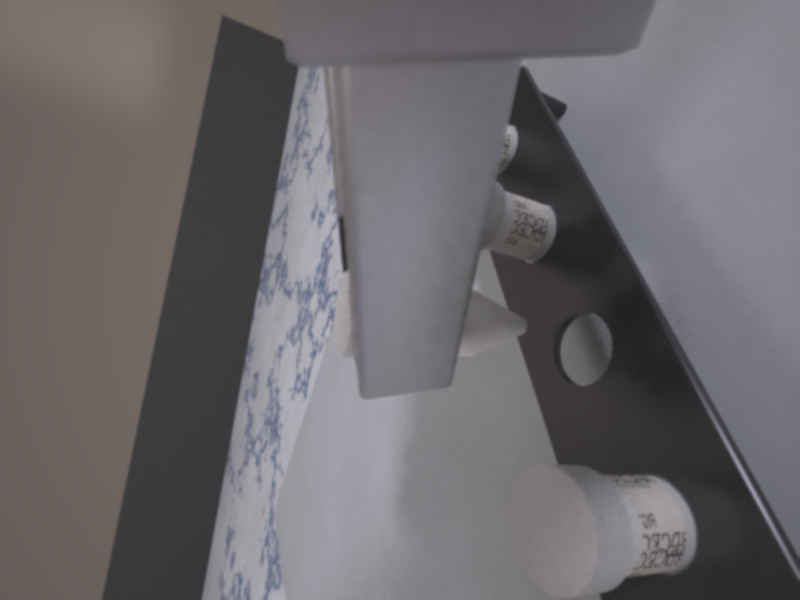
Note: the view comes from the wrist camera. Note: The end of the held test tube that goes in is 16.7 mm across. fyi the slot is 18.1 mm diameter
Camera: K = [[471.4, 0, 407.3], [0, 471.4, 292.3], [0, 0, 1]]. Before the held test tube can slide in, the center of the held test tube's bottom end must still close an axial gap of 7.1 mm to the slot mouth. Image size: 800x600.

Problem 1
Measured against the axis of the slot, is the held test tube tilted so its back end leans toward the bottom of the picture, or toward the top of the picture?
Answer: Down
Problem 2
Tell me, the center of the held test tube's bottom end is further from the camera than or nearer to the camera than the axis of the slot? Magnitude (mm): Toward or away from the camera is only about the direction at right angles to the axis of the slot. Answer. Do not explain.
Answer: 14.0 mm further
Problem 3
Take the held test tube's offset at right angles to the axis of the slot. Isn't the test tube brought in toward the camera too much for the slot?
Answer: No
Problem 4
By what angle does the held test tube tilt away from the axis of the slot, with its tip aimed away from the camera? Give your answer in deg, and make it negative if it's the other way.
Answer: -8
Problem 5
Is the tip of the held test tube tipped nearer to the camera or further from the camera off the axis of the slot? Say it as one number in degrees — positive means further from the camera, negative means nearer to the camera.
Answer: -8
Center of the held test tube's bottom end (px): (522, 326)
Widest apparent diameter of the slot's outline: 74 px
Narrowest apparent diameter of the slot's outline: 59 px
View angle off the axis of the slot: 42°
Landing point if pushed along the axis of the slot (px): (542, 330)
